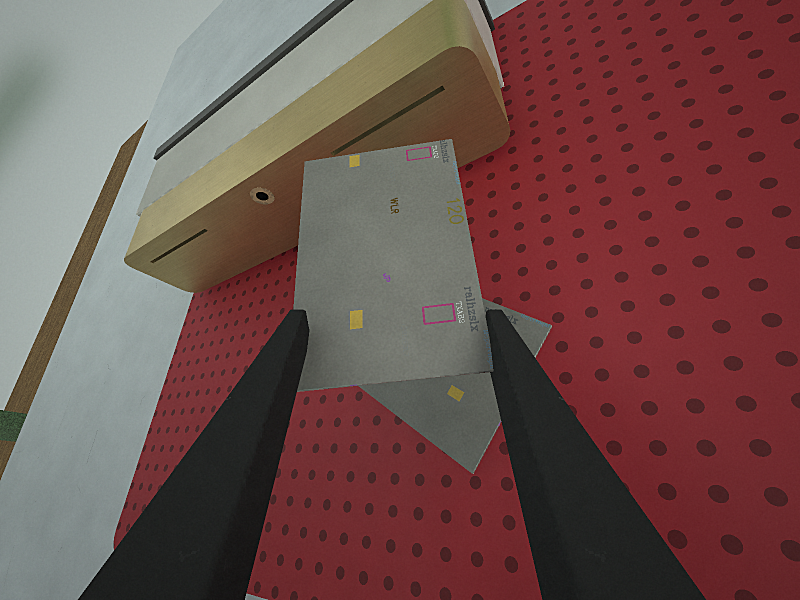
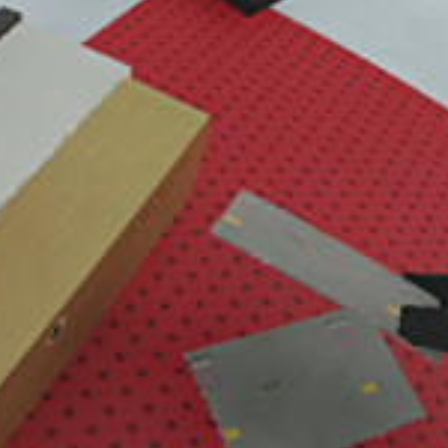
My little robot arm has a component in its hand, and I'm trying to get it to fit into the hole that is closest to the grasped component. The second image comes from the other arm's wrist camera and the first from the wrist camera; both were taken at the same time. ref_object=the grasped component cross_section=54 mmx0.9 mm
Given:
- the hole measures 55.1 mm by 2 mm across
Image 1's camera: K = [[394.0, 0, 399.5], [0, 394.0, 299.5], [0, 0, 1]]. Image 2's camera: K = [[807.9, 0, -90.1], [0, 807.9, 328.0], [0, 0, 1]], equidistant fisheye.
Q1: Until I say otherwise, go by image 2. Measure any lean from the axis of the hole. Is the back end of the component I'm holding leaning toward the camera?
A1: No.

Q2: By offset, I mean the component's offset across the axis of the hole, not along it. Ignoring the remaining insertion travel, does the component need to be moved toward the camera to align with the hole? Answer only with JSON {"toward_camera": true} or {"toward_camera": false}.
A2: {"toward_camera": false}

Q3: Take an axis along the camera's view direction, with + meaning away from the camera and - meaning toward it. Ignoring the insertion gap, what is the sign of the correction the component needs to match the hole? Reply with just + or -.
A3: +

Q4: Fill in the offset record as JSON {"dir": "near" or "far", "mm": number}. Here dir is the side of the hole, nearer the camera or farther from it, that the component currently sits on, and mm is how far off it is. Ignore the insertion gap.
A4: {"dir": "near", "mm": 3.3}

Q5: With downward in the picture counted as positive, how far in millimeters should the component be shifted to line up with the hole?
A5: +6.0 mm

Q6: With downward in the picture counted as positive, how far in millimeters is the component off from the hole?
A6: -6.0 mm

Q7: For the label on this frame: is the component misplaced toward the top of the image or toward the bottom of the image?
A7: Top
